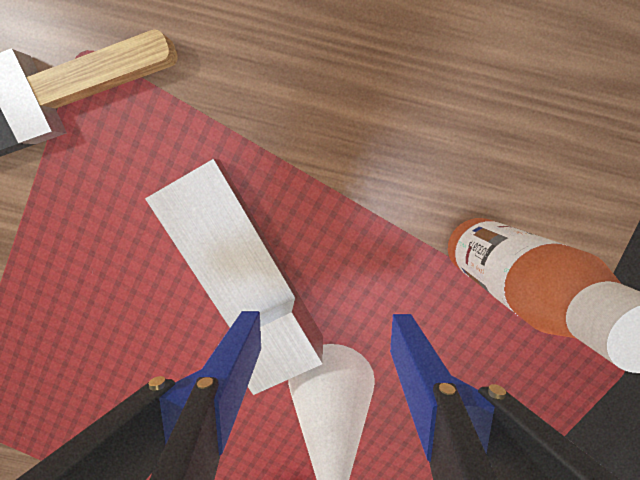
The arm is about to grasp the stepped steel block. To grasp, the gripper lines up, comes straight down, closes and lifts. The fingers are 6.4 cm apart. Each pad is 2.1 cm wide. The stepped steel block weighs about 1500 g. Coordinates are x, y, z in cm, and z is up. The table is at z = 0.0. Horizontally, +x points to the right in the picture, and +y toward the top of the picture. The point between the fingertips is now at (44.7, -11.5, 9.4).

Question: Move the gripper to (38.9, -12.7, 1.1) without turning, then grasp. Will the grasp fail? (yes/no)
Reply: yes

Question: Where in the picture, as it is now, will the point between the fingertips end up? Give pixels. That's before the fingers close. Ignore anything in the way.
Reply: (250, 286)

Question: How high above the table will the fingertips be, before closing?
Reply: 1.1 cm

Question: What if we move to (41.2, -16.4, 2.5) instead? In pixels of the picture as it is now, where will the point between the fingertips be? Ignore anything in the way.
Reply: (278, 341)

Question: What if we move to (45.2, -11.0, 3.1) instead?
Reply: (333, 276)

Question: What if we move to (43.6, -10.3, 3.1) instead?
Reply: (310, 266)

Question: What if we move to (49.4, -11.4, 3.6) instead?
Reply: (396, 284)
